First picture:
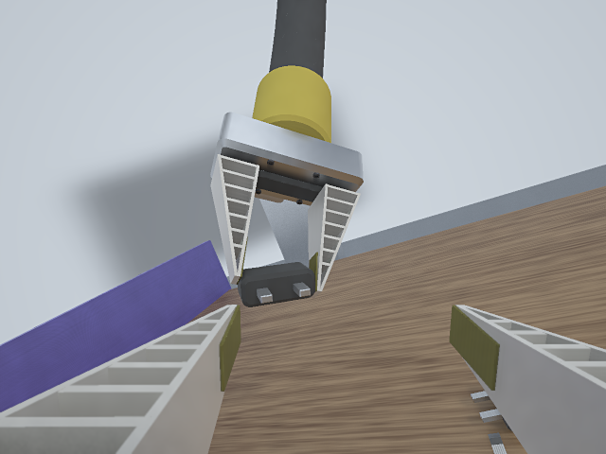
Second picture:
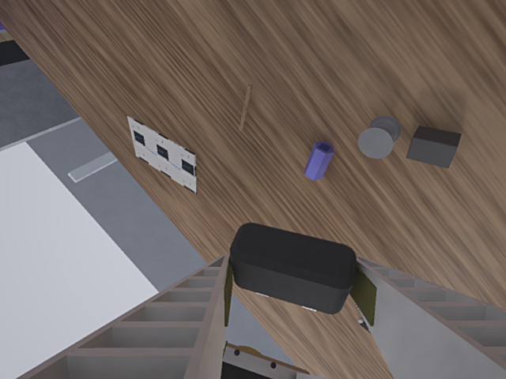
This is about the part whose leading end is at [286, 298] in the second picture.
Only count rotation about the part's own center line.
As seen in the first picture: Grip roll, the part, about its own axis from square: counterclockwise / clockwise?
counterclockwise
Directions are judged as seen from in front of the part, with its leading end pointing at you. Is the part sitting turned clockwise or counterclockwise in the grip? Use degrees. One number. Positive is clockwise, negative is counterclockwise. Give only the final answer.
-18
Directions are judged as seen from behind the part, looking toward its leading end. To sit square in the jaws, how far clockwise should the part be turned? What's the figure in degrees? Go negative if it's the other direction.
-18
